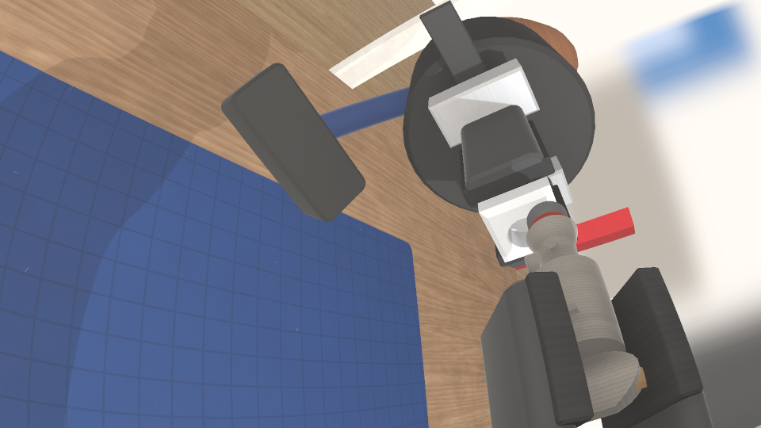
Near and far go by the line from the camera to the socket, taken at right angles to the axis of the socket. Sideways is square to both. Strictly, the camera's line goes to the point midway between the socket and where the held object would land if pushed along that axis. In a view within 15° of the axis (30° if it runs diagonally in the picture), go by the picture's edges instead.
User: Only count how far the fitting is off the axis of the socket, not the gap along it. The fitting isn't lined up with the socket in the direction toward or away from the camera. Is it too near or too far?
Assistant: Too near
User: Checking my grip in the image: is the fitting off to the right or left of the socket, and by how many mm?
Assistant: Right, 6.3 mm
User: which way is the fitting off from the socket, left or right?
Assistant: right
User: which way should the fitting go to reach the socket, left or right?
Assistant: left
